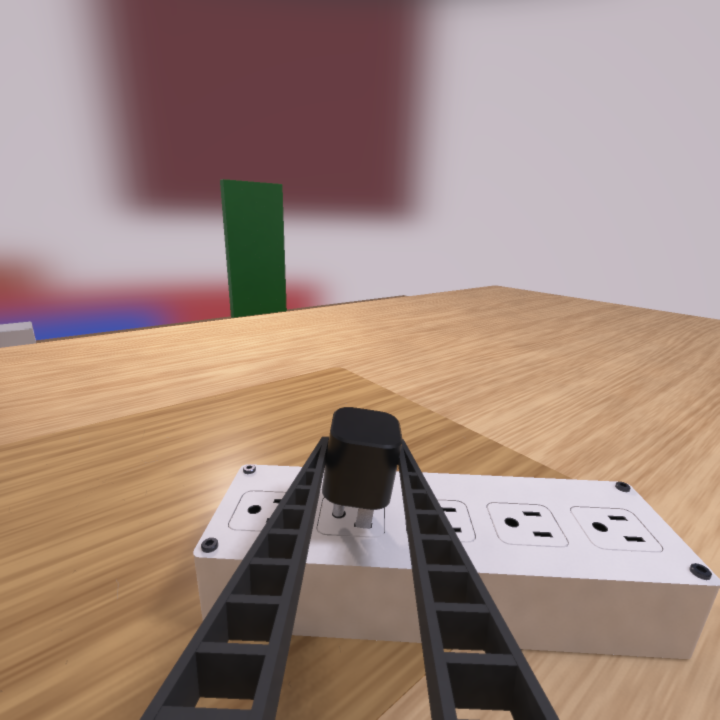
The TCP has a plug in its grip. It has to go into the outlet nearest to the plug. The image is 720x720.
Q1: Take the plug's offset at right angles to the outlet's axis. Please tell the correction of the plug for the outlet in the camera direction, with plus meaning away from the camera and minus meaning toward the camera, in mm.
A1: +4 mm

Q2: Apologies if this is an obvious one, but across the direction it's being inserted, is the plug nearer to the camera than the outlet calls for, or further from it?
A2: nearer

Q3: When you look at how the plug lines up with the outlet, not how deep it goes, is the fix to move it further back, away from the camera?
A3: Yes

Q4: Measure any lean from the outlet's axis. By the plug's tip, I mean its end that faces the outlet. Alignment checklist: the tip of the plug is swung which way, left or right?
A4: left

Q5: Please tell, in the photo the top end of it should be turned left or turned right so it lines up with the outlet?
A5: left
